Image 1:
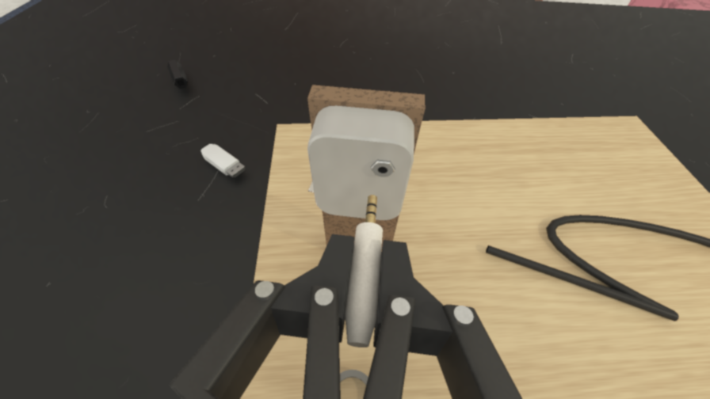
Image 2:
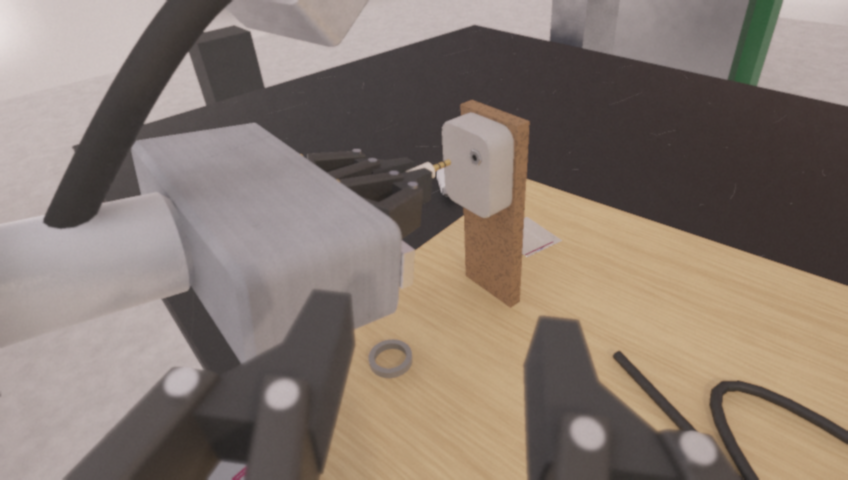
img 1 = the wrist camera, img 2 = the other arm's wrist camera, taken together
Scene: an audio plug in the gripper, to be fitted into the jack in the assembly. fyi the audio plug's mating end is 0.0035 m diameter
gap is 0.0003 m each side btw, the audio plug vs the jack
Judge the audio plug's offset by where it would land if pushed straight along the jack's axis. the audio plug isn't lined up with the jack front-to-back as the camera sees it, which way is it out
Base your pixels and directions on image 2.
back, away from the camera

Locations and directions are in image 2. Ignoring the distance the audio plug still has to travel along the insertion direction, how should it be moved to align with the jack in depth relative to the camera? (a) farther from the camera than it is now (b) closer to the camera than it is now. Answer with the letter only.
b

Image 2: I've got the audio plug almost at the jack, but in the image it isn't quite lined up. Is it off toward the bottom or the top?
top

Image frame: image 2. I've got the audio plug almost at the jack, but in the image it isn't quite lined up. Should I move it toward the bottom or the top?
bottom

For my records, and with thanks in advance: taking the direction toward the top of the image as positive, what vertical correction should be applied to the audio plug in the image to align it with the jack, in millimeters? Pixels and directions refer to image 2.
-3.6 mm
